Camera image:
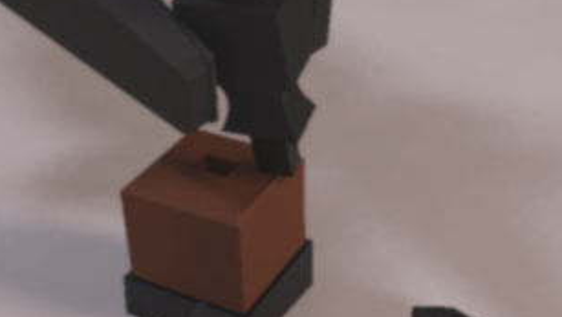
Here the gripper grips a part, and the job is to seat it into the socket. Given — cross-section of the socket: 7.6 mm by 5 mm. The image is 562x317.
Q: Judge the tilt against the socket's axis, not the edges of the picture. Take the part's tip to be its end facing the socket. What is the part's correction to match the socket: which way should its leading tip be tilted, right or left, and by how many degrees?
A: Left, 9 degrees

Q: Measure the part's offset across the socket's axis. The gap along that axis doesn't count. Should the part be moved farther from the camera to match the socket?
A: Yes

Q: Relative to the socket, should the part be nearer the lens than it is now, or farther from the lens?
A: Farther

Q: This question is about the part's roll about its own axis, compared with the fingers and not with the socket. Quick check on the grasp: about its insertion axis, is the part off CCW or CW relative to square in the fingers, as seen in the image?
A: CCW

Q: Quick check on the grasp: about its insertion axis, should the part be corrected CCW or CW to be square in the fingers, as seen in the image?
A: CW

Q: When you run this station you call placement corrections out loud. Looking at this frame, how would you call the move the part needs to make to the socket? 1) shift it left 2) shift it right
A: 1

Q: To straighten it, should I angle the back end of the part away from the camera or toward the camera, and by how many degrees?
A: Away from the camera, 14 degrees

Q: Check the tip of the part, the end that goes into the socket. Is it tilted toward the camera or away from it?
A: Away from it

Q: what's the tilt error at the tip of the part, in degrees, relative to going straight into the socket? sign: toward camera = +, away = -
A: -14°
